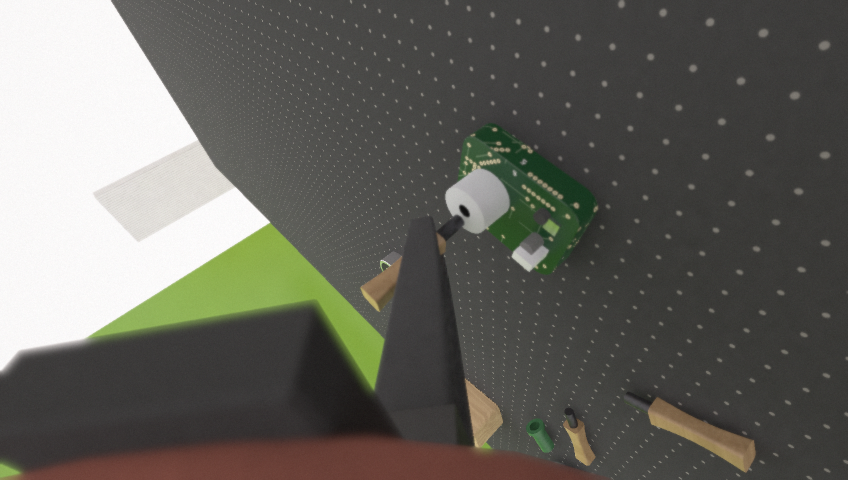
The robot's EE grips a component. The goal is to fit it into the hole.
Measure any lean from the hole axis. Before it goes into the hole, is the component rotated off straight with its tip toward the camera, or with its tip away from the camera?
It's rotated with its tip toward the camera.
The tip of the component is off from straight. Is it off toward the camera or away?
toward
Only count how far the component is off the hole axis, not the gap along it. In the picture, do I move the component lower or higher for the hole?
Move it higher in the picture.
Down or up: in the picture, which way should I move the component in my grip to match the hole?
up
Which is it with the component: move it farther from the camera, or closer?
Move it closer to the camera, 4.6 mm.
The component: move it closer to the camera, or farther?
Closer
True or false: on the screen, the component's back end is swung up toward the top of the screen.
False
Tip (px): (459, 219)
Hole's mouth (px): (464, 211)
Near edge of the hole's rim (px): (467, 208)
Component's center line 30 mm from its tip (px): (389, 282)
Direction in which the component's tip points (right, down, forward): [0.71, -0.62, 0.34]
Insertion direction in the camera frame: [0.73, -0.56, 0.39]
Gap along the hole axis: 0.7 mm
